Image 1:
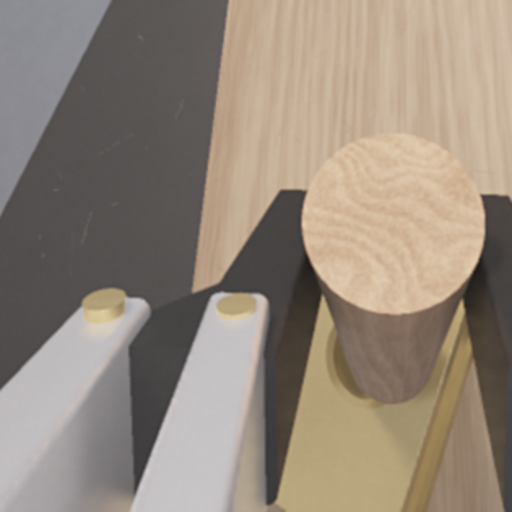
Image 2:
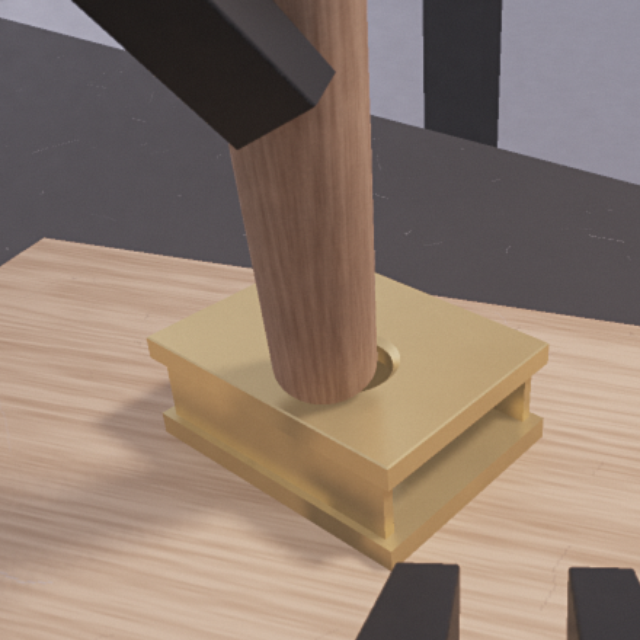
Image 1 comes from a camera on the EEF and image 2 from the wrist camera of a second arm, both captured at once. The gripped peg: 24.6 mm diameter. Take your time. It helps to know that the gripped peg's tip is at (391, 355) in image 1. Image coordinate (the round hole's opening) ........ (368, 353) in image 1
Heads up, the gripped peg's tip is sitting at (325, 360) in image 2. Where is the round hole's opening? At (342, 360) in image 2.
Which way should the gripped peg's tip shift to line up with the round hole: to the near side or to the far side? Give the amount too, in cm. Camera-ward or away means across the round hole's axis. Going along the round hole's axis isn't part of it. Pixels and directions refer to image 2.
0.85 cm to the far side
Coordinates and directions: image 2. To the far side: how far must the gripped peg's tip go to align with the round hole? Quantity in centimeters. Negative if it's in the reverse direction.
+0.85
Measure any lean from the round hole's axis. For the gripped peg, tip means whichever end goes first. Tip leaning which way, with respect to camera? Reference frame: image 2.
Away from the camera.
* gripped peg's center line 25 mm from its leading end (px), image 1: (391, 339)
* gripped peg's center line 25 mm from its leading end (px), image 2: (317, 293)
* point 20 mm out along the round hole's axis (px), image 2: (337, 290)
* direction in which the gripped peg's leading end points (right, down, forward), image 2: [-0.07, 0.59, 0.81]
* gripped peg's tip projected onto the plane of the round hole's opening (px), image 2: (326, 381)
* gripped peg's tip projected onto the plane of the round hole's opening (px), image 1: (398, 355)
